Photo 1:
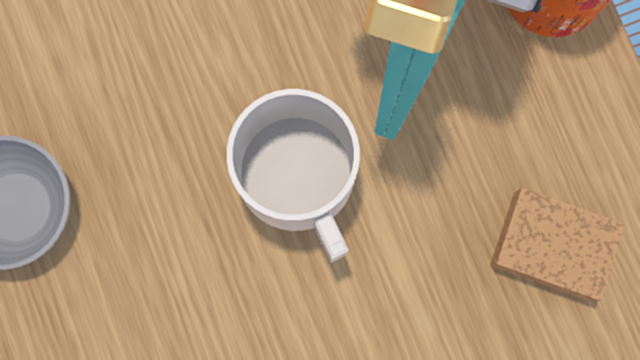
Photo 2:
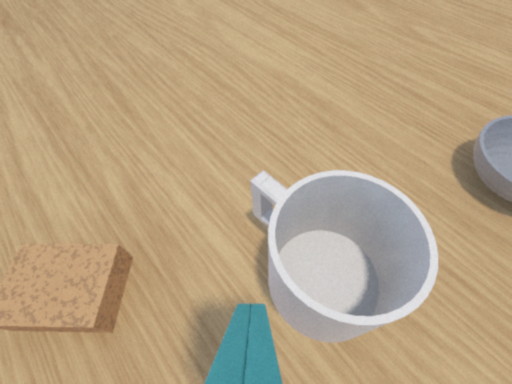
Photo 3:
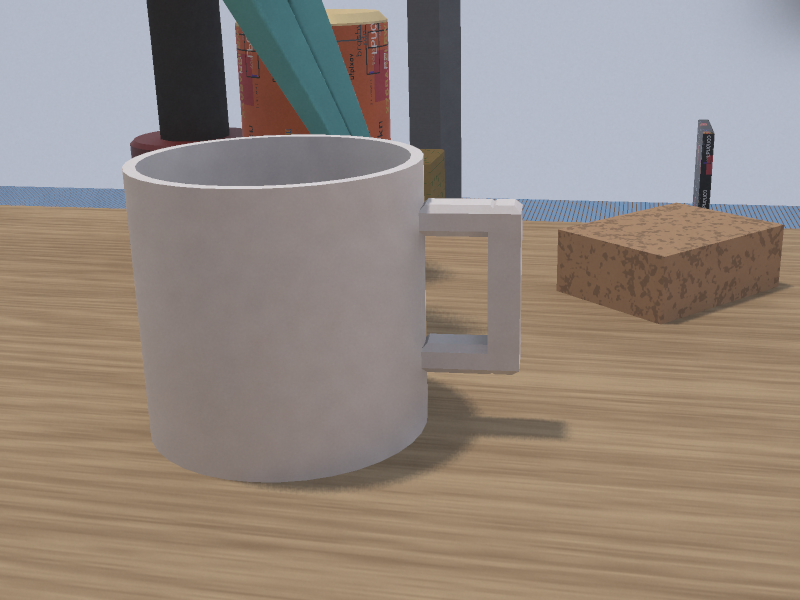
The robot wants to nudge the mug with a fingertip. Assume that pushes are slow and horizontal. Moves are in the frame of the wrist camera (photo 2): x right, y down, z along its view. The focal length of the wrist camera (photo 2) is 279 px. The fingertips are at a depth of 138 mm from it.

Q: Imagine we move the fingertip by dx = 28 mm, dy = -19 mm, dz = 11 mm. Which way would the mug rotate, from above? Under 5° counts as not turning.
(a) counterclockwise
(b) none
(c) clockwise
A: b

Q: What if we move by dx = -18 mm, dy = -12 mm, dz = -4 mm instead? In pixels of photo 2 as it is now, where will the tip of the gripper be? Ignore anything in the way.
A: (213, 287)

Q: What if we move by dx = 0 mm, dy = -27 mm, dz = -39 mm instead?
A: (249, 280)
